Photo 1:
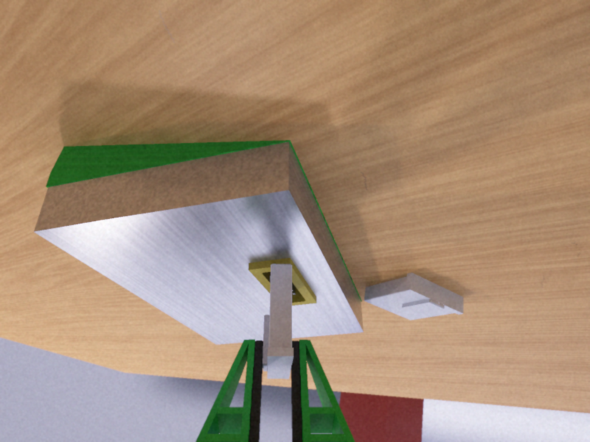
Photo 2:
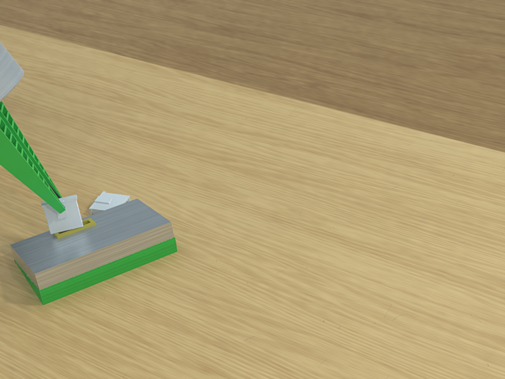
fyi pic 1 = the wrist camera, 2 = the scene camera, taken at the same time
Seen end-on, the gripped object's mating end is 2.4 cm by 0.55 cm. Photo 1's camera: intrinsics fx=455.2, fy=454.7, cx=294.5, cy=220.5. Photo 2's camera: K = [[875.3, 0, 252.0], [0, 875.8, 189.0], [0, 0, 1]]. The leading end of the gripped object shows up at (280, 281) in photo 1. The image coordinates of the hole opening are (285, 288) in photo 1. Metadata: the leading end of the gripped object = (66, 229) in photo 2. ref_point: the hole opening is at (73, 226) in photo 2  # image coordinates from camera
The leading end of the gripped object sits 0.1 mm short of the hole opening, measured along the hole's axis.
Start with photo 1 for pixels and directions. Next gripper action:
Roll the gripped object 18.9 degrees counterclockwise, as seen from its tail end. Shift the gripped object 1.5 mm right and 5.2 mm to the far side. Then push it straight in.

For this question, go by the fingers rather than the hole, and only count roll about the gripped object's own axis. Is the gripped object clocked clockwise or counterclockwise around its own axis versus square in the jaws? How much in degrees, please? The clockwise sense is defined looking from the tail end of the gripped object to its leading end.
clockwise, 0.9 degrees
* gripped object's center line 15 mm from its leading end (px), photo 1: (279, 334)
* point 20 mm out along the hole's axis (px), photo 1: (285, 357)
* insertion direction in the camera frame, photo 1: [0.00, -0.86, 0.50]
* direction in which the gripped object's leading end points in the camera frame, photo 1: [0.00, -0.86, 0.50]
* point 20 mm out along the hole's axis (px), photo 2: (67, 202)
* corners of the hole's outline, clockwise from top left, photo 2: (56, 231), (88, 219), (90, 222), (59, 233)
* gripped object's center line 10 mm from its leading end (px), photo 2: (63, 217)
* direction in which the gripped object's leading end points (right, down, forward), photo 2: [0.16, 0.91, 0.39]
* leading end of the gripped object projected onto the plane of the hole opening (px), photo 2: (66, 229)
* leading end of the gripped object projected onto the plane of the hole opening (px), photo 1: (280, 281)

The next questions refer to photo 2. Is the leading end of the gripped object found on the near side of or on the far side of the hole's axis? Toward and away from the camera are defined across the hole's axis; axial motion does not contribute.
near side

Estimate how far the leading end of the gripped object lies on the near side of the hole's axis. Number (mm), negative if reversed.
1.1

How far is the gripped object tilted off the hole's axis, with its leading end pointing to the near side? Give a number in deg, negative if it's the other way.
0.0
